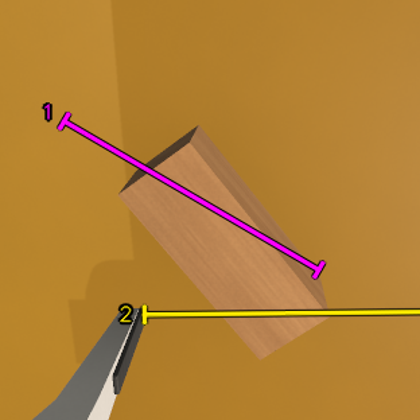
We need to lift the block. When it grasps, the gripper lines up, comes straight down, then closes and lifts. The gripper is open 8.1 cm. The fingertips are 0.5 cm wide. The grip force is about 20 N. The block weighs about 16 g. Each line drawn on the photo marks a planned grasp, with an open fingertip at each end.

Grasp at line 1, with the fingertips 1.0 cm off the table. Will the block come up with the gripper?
No
